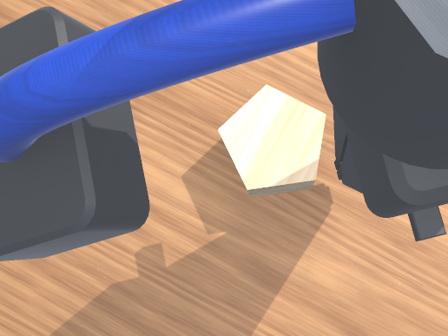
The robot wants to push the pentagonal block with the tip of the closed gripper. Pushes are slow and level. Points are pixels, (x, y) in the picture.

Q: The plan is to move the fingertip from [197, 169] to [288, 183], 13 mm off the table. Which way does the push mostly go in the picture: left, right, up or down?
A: right

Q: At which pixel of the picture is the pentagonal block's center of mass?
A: [274, 146]

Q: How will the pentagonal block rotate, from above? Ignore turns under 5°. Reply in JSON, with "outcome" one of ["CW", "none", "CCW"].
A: {"outcome": "CCW"}
